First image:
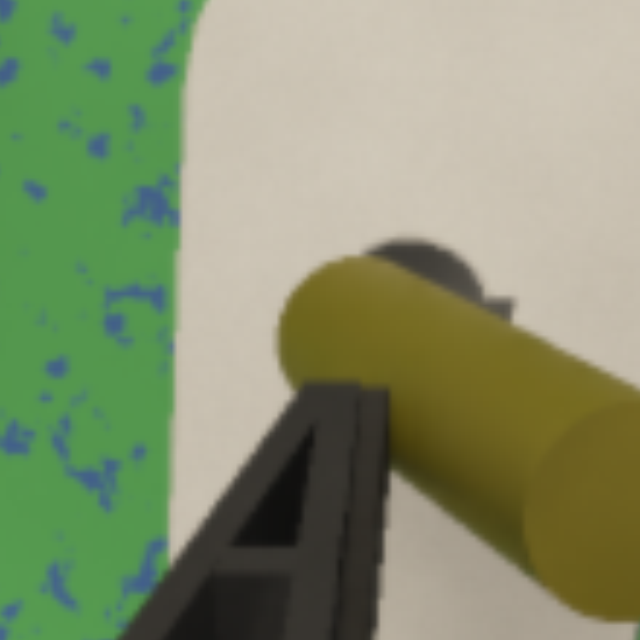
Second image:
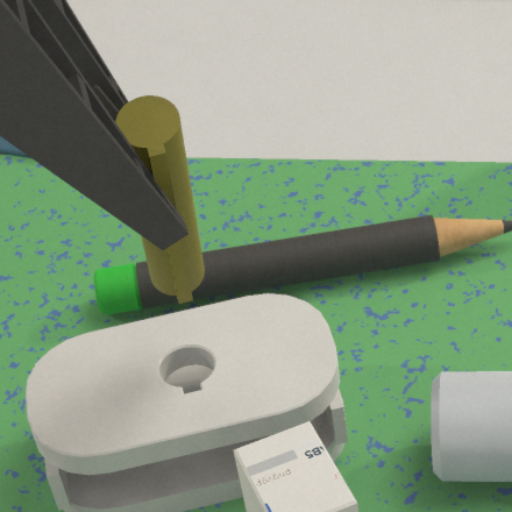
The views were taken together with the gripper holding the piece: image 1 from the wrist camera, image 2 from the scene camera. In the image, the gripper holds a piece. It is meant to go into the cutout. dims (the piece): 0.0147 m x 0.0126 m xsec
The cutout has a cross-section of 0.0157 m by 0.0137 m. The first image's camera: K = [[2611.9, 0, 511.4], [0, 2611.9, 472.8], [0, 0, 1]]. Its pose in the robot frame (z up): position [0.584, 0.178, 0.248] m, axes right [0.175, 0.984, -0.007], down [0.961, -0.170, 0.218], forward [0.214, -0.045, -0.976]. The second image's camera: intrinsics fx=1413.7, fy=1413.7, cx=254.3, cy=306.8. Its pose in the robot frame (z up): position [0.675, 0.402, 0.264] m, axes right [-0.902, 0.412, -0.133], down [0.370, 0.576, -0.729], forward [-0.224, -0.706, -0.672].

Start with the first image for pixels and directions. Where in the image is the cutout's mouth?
(409, 320)
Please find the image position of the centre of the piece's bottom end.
(357, 338)
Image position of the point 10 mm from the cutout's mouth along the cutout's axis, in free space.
(404, 339)
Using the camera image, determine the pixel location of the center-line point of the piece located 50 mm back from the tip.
(582, 481)
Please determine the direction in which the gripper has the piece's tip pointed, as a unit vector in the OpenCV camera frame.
[-0.32, -0.21, 0.92]
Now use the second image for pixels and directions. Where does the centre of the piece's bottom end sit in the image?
(177, 272)
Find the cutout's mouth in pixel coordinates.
(186, 365)
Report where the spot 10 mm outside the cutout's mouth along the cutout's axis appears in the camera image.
(179, 335)
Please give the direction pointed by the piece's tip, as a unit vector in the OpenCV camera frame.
[0.05, 0.49, 0.87]
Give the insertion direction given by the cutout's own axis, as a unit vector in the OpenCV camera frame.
[0.13, 0.73, 0.67]
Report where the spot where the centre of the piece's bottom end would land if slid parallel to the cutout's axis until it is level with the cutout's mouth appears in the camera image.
(196, 354)
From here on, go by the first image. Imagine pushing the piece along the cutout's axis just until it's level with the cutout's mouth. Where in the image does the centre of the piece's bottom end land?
(377, 285)
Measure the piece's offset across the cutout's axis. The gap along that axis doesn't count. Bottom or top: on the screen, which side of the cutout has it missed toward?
top
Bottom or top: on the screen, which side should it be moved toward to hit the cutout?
bottom
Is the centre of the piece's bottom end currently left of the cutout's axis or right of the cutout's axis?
Left
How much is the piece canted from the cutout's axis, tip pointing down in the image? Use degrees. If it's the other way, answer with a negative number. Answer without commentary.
-0.3
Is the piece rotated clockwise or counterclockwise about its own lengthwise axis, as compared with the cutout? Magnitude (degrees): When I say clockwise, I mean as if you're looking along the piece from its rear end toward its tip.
Counterclockwise, 2.8°
